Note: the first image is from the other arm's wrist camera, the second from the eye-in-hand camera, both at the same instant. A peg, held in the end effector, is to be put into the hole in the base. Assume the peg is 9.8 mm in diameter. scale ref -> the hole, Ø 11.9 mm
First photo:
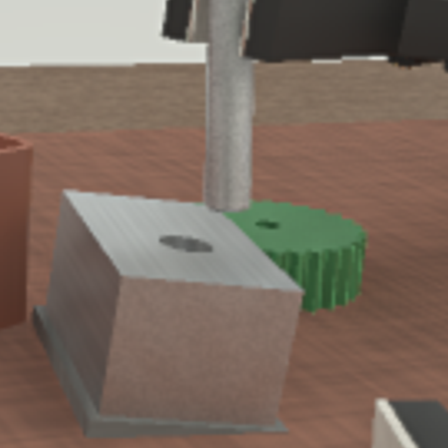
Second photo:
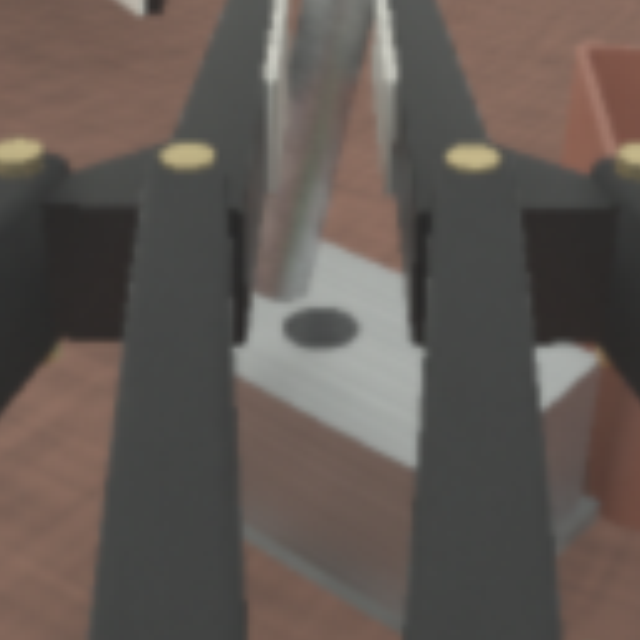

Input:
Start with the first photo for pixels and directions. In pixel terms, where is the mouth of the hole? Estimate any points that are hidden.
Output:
[186, 244]

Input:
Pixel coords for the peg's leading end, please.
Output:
[227, 209]

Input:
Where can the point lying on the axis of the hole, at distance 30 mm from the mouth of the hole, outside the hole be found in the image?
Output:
[211, 104]

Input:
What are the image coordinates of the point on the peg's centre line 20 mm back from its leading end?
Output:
[229, 112]

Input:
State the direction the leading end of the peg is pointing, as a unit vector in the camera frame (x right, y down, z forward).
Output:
[0.01, 0.97, 0.24]

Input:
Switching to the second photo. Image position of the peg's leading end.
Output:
[275, 286]

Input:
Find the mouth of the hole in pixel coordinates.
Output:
[320, 327]

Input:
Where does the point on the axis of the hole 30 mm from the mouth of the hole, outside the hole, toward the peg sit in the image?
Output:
[321, 151]

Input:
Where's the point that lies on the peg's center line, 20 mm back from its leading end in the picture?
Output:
[302, 168]

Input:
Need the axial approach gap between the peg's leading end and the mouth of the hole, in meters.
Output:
0.0091 m

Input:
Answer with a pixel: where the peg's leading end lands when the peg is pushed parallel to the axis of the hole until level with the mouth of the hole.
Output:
[276, 337]

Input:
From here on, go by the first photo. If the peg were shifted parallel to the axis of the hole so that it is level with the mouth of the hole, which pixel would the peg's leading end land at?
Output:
[219, 251]

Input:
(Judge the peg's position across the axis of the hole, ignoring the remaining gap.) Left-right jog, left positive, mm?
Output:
7.2 mm

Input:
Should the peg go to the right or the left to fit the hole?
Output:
It should go to the left.

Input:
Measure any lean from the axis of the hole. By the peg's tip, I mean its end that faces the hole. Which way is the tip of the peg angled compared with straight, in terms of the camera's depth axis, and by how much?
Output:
Toward the camera, 6°

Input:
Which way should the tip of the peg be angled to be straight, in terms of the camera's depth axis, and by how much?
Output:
Away from the camera, 6°

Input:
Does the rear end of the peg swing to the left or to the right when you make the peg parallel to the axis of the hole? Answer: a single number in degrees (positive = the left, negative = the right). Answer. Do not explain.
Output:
-10

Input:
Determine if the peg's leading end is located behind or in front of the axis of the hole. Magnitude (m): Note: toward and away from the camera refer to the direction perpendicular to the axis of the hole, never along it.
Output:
in front, 0.0010 m

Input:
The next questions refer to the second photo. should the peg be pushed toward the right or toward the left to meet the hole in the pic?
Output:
toward the right

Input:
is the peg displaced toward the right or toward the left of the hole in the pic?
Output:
toward the left
